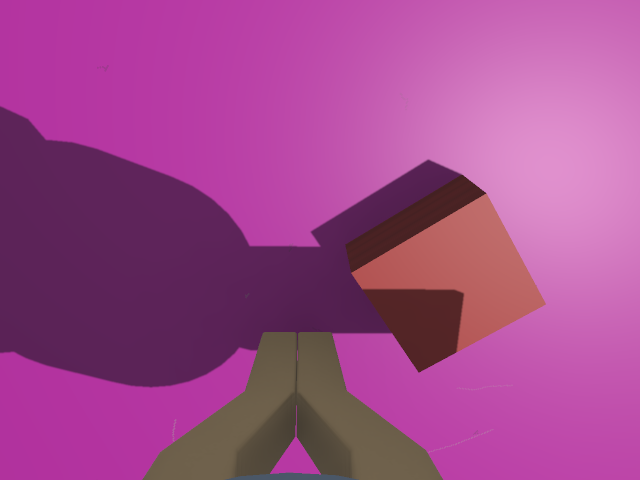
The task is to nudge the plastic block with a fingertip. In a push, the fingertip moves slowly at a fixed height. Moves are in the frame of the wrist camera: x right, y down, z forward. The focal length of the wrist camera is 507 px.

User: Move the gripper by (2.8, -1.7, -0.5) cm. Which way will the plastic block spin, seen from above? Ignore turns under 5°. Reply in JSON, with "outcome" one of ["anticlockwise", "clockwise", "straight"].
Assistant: {"outcome": "straight"}
